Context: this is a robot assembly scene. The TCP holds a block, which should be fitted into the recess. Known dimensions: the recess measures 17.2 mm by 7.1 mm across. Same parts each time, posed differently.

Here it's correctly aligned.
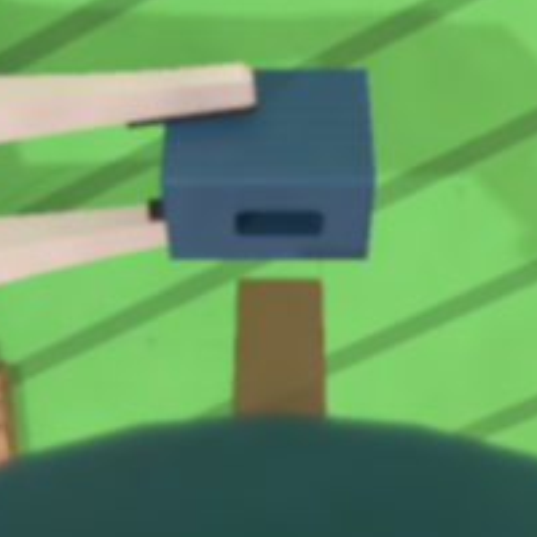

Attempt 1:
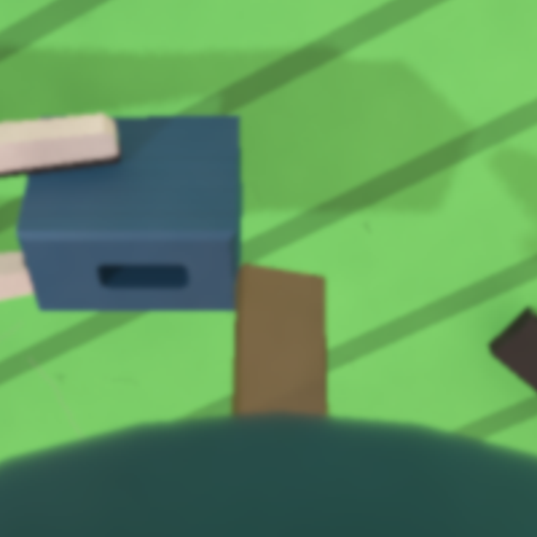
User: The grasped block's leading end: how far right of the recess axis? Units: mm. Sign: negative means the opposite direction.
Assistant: 25.4

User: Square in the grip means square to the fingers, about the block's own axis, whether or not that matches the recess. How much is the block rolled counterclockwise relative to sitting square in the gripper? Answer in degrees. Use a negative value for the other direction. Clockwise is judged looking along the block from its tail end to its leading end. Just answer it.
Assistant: -16

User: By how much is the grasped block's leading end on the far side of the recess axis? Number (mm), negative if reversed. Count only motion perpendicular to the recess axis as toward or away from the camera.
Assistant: -9.3

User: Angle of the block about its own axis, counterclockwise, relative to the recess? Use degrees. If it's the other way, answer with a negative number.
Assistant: -16
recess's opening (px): (143,276)
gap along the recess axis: 5.8 mm

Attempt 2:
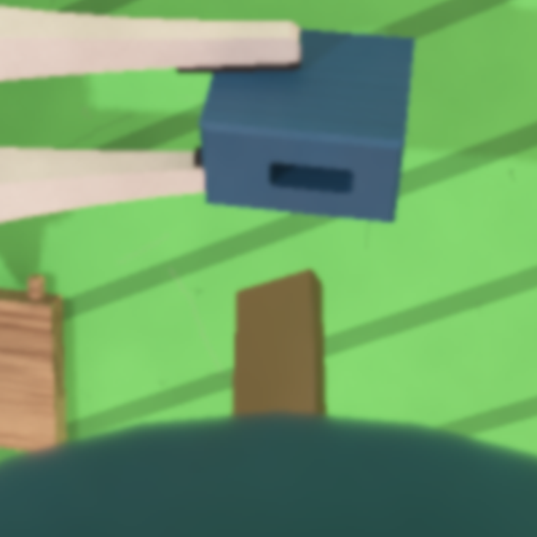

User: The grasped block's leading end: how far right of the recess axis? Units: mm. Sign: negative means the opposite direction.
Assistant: -2.4

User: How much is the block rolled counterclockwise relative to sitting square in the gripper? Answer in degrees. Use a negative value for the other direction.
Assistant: 26

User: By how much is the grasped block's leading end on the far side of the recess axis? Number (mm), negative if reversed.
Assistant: -0.7

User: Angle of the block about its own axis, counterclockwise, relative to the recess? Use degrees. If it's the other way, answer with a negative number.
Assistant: 26
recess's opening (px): (310,178)
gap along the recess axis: 28.9 mm

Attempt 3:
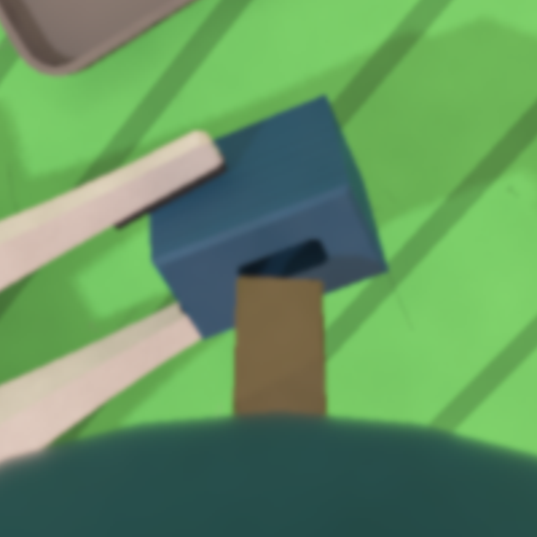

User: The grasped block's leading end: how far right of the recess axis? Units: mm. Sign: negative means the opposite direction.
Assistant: -1.3

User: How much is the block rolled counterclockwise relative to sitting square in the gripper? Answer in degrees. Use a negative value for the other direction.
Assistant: -3

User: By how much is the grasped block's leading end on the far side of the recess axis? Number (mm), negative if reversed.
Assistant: -1.9

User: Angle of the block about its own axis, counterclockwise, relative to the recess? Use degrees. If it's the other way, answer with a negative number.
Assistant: -25
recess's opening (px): (282,264)
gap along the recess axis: 8.1 mm
